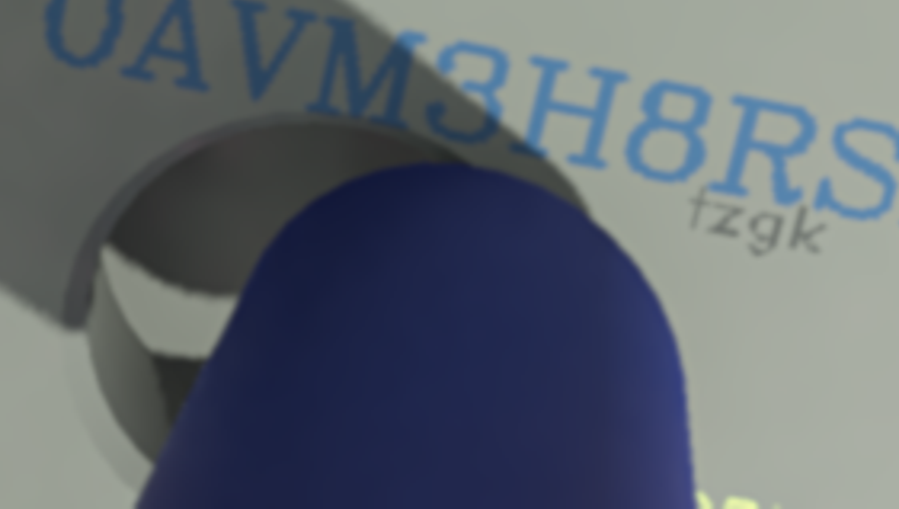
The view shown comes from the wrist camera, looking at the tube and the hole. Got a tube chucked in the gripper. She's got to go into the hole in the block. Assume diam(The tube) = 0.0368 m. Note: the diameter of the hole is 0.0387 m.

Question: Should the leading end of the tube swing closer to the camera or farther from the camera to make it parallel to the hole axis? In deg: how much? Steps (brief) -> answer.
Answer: If it were straight, the tube would be seen about 34° from end-on
It's seen about 24° from end-on
Its tail end leans 34 - 24 = 10° closer to the camera, so its leading end points farther from the camera
So: closer, 10°
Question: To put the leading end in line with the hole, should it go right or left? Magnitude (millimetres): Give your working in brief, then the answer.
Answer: Leading end at (451, 385), hole at (311, 343)
Gap along the axis ≈ 6.1 mm
Pushed straight in, it lands at (444, 343)
Its miss has a component of 132.6 px right
Scale that way ≈ 11.87 px/mm
Offset = 132.6 / 11.87 = 11.2 mm
So: left, 11.2 mm
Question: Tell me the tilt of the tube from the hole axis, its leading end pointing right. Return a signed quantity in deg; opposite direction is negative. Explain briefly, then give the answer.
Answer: Leading end at (451, 385)
10 mm back along its center line: (441, 440)
If it were straight, that would be at (465, 463)
The difference has a component of 21.2 px left
At about 13.21 px/mm, that's 21.2 / 13.21 = 1.6 mm
Its tail end leans asin(1.6 / 10) = 9° that way, so its leading end points right
So: 9
